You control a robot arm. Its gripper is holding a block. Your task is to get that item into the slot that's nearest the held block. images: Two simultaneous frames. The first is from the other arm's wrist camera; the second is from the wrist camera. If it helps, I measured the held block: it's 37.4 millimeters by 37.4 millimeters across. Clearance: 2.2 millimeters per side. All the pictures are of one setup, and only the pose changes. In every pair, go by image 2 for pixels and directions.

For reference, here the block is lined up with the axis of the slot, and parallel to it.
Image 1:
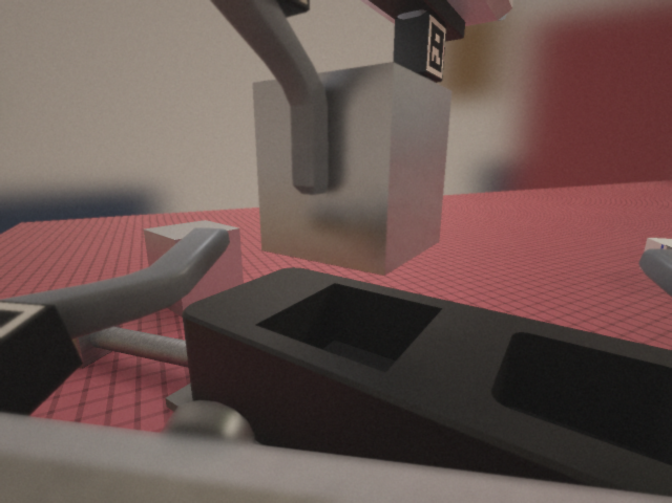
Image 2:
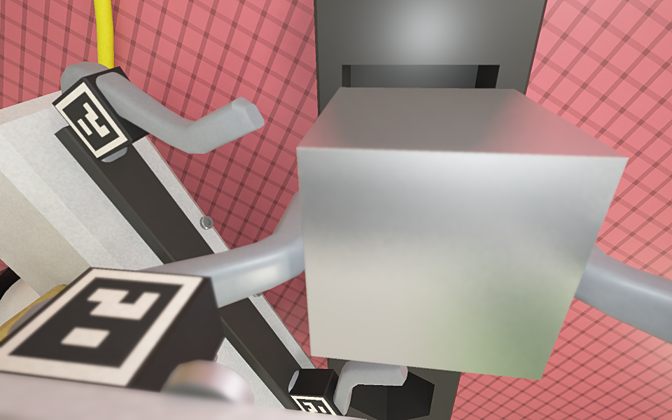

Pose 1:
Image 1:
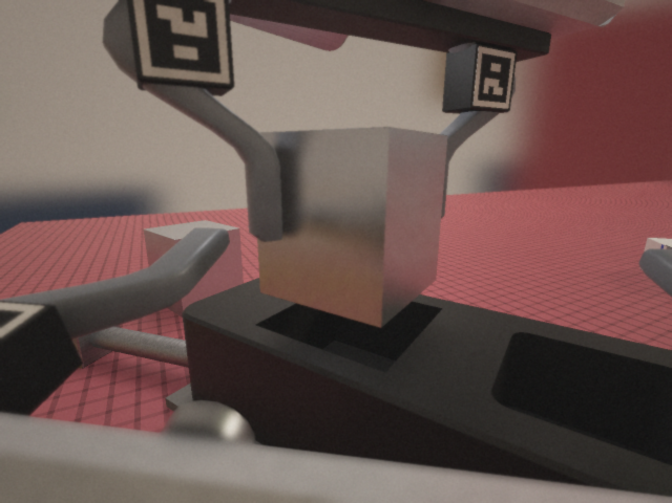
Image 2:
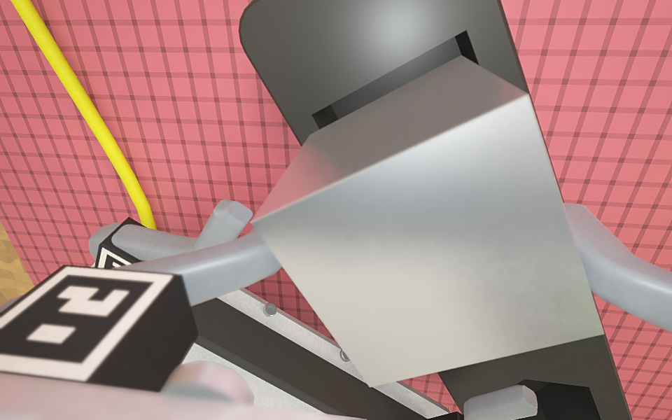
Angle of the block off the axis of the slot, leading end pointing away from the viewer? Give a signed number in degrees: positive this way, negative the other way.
0
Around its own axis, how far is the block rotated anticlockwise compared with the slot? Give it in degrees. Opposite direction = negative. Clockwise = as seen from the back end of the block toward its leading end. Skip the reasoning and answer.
0
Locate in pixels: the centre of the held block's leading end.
[413, 167]
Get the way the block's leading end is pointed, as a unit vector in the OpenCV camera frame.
[0.14, -0.47, 0.87]

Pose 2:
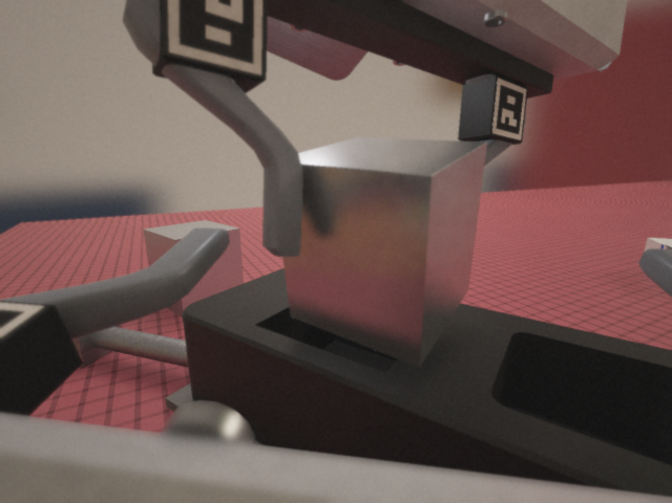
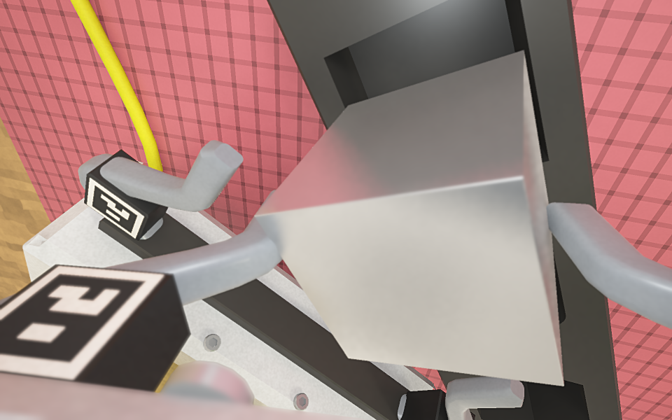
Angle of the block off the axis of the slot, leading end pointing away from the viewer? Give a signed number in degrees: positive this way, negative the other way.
-5
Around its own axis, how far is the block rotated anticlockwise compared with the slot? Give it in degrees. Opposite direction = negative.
-1
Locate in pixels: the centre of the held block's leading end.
[447, 157]
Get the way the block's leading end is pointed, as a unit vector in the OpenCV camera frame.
[0.37, -0.61, 0.70]
